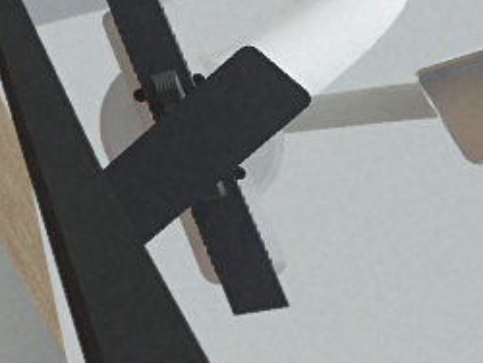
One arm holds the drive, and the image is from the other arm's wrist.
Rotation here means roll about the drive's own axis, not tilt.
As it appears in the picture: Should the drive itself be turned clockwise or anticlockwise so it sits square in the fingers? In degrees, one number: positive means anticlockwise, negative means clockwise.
-26
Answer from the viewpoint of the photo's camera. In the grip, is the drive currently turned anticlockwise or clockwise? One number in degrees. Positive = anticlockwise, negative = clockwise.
26
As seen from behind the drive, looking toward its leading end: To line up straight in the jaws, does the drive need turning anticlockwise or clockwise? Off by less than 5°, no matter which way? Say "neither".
Anticlockwise
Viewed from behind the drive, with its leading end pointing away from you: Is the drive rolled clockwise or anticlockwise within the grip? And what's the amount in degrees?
26° clockwise
